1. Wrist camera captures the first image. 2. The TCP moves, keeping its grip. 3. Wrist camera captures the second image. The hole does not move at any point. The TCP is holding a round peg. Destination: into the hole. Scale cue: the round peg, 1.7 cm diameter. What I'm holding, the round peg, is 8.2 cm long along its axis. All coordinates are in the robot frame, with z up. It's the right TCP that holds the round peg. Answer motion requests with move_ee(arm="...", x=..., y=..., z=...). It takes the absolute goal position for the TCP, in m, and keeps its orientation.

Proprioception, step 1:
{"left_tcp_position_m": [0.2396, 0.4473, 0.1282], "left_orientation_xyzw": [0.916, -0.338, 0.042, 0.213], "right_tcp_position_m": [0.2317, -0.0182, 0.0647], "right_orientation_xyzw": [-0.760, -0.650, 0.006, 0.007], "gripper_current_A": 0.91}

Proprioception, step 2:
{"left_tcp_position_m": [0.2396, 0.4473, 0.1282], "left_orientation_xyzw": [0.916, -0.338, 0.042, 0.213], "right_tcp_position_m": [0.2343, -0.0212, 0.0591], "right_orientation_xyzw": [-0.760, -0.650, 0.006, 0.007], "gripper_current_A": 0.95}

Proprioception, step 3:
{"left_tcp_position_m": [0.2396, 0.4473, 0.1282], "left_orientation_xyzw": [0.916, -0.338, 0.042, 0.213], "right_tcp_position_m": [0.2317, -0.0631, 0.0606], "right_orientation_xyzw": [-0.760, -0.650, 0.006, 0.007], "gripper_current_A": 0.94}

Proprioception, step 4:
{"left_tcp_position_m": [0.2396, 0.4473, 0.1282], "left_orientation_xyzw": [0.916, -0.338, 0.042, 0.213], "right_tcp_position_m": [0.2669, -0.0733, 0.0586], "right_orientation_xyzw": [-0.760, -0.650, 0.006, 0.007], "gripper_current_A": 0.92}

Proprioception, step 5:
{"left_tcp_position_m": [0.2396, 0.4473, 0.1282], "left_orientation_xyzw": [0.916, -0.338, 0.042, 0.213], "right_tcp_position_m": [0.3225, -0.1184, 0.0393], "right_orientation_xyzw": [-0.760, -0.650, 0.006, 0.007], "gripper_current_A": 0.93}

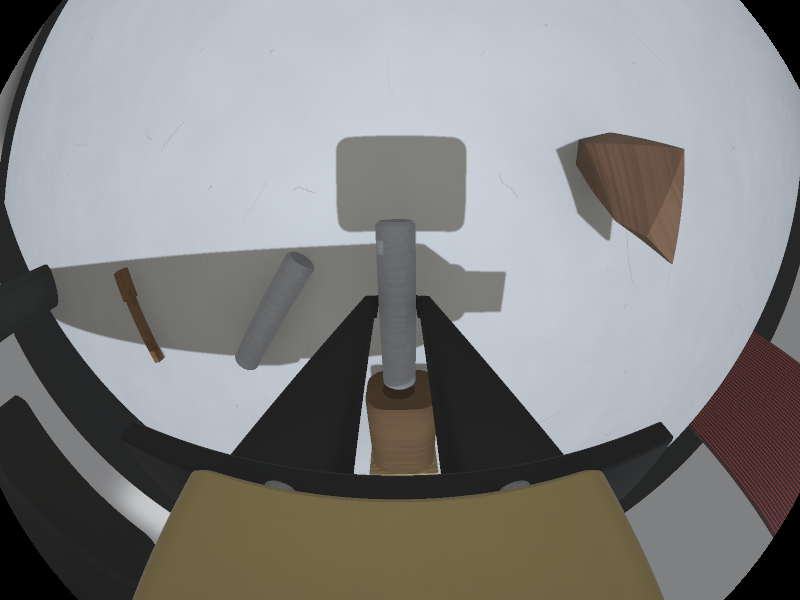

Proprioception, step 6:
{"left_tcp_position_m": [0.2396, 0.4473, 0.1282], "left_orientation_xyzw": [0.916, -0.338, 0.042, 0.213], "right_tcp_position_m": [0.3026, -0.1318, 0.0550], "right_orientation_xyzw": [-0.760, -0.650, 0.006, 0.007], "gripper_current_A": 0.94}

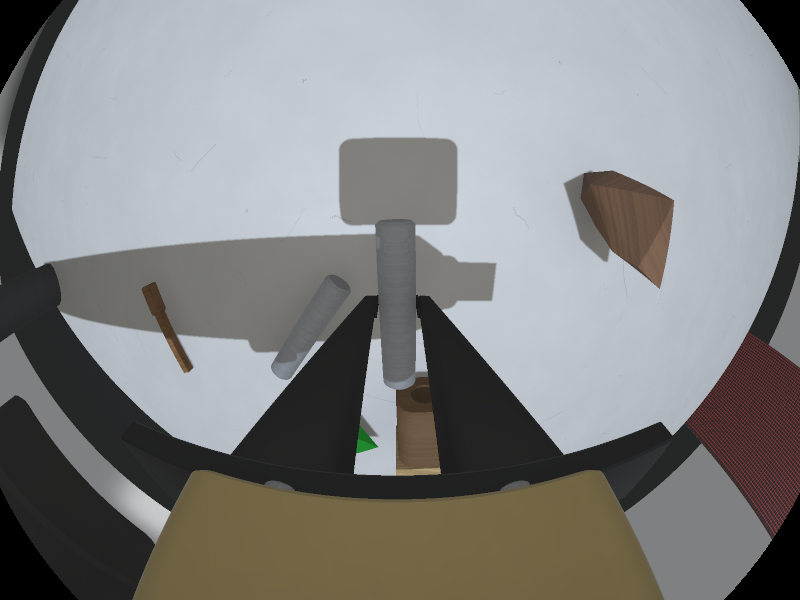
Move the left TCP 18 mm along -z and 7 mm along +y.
move_ee(arm="left", x=0.2396, y=0.4543, z=0.1102)
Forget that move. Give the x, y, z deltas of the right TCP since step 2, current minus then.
[0.0683, -0.1106, -0.0041]
